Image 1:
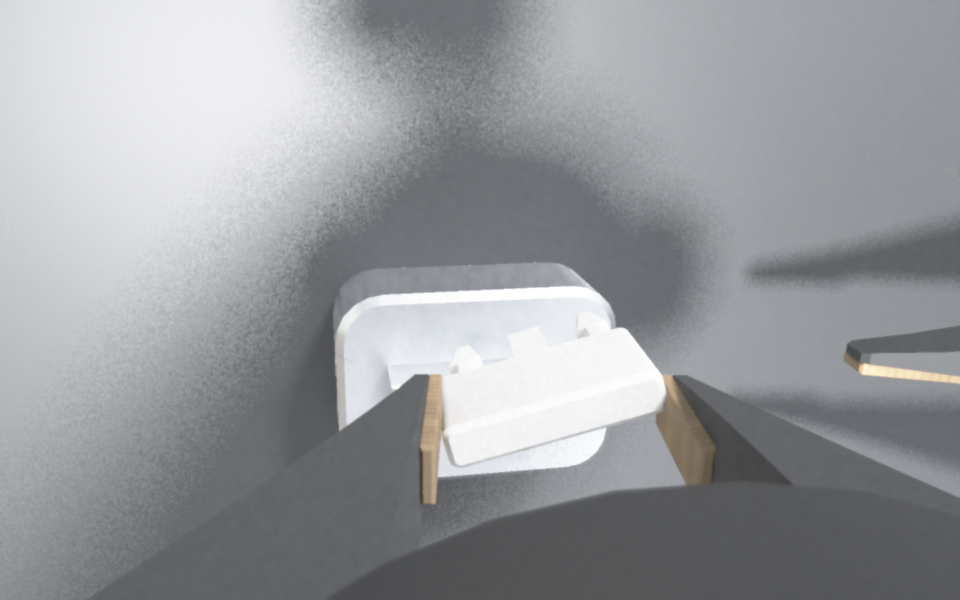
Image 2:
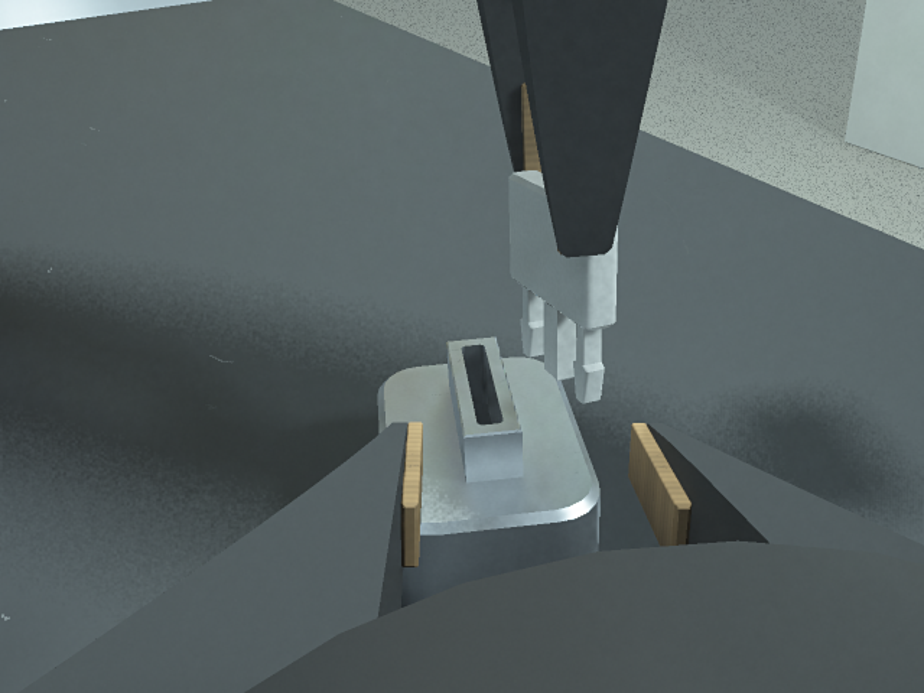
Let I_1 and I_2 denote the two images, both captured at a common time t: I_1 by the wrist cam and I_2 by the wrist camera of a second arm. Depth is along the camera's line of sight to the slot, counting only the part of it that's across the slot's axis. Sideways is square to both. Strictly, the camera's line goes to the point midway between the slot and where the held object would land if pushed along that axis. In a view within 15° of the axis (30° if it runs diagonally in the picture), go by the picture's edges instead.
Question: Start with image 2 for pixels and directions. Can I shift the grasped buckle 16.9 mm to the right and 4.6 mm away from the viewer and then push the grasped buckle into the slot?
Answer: Not yet. That move goes the wrong way. Tilt the grasped buckle's rear end 7° toward the viewer, pivoting on its leading end. Turn it 16° clockwise, as seen from its rear end. Shift the grasped buckle 16.9 mm to the left and 4.6 mm away from the viewer. Then push it straight in.
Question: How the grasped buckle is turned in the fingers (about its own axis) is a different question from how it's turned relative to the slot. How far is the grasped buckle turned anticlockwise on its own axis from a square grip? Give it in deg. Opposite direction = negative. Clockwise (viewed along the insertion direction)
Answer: 16
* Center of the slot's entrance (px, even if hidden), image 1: (485, 407)
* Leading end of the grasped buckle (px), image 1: (525, 339)
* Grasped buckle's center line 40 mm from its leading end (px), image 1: (556, 422)
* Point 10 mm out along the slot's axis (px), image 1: (495, 428)
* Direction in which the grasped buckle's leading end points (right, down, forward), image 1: [-0.07, -0.27, 0.96]
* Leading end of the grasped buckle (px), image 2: (559, 374)
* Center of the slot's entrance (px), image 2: (481, 382)
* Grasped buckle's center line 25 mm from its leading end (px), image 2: (559, 261)
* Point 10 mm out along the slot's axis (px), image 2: (479, 342)
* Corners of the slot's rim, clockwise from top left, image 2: (460, 346), (484, 344), (504, 422), (477, 425)
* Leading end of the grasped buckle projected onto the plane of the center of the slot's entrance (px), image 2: (559, 391)
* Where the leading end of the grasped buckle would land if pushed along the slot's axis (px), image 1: (520, 332)
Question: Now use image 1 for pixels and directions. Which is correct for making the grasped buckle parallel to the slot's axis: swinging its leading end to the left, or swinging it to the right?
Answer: Left
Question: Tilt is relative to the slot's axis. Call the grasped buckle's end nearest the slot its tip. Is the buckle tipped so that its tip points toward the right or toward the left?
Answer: Its tip points toward the right.
